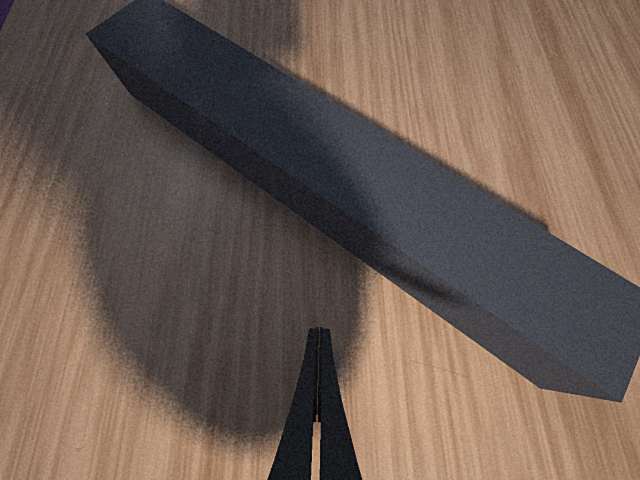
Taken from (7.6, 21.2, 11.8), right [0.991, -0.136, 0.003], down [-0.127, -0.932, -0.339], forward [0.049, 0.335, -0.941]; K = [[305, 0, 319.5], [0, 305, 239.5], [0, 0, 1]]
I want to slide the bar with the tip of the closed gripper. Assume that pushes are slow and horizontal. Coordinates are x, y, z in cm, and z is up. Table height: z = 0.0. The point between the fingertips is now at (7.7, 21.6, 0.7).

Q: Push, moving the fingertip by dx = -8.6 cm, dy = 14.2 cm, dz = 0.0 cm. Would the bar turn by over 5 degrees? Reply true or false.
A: false

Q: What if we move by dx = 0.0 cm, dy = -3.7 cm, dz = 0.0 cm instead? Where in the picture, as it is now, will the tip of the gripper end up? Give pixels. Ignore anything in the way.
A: (335, 459)
